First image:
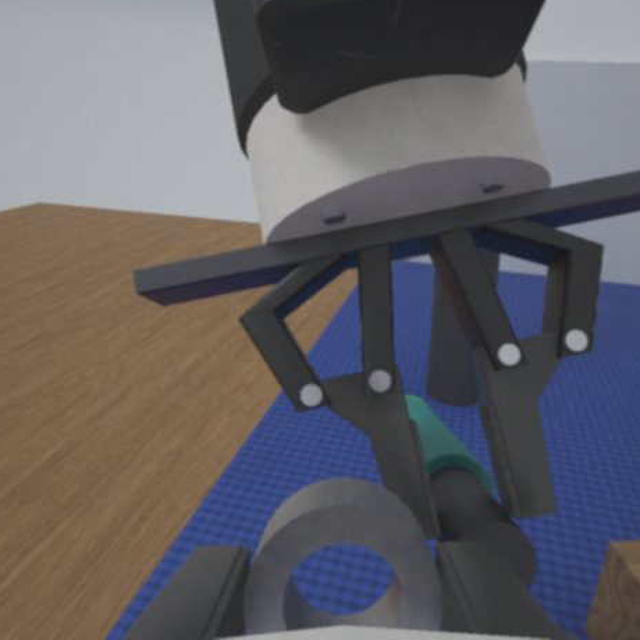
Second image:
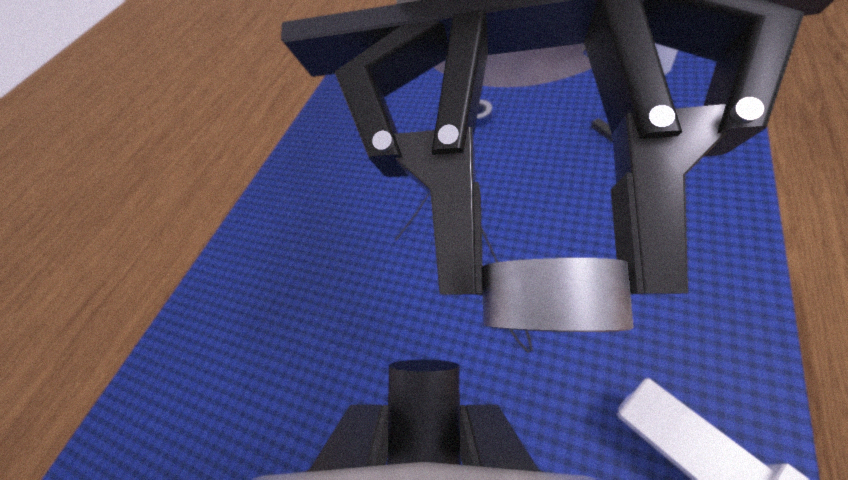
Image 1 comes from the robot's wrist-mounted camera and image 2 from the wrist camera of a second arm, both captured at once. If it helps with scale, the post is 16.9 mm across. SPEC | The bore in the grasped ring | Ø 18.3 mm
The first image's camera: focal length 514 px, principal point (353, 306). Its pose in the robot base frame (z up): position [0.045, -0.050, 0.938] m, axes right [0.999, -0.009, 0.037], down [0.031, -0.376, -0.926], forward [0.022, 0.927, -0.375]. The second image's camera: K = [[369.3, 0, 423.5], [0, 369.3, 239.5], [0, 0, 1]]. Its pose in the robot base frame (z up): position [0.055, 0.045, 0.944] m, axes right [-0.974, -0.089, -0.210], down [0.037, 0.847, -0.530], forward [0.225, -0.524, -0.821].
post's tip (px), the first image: (494, 565)
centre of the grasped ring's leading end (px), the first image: (343, 562)
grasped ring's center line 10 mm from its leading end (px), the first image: (343, 593)
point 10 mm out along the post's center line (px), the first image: (511, 593)
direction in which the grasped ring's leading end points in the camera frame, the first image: [-0.02, 0.01, 1.00]
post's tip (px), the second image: (424, 364)
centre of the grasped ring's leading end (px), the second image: (553, 326)
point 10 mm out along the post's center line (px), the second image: (424, 322)
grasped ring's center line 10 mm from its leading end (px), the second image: (551, 279)
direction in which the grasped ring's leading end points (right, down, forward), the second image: [0.00, 0.99, -0.16]
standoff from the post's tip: 9.7 mm
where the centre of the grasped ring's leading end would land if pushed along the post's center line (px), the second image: (556, 374)
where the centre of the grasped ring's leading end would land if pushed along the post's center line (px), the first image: (343, 538)
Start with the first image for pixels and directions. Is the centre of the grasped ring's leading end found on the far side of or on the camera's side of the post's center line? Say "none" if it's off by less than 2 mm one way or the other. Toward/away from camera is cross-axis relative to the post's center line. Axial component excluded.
camera's side
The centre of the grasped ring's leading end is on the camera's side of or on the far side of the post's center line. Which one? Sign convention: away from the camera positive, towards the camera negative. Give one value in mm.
-14.3
